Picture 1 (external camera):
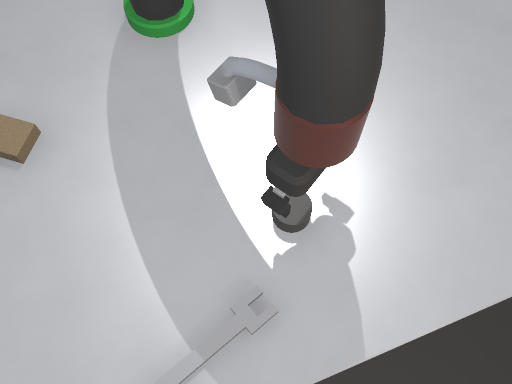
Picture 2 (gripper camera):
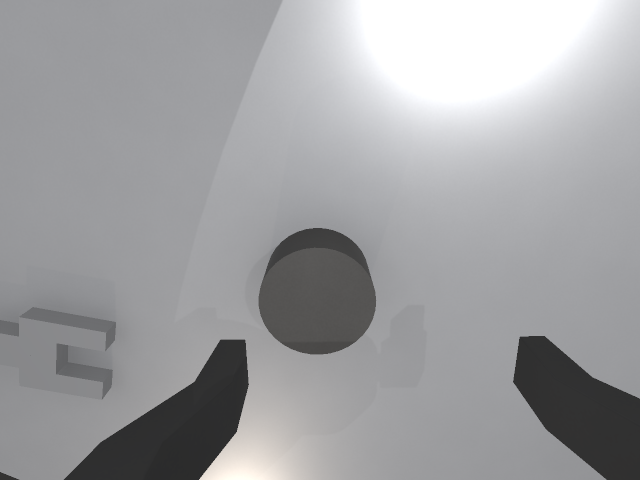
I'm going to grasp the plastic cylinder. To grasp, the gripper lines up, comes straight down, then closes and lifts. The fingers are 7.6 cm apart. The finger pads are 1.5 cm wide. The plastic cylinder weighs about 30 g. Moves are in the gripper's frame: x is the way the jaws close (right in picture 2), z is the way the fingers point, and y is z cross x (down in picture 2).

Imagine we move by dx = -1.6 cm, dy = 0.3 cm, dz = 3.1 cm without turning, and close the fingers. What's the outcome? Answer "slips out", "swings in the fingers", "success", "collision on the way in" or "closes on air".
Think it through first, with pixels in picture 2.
Open fingertips: [215, 320] and [431, 318]
Their height above the table: 2.8 cm
Way in: clear.
Between the pads: nothing. They close 0.3 cm short of it.
Answer: closes on air

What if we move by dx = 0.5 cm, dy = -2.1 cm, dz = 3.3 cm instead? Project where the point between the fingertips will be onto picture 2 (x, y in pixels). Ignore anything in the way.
[384, 251]

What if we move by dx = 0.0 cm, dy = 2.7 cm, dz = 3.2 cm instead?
[367, 374]

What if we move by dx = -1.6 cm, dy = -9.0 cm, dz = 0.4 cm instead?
[322, 10]

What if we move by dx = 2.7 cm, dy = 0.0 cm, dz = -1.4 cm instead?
[498, 392]
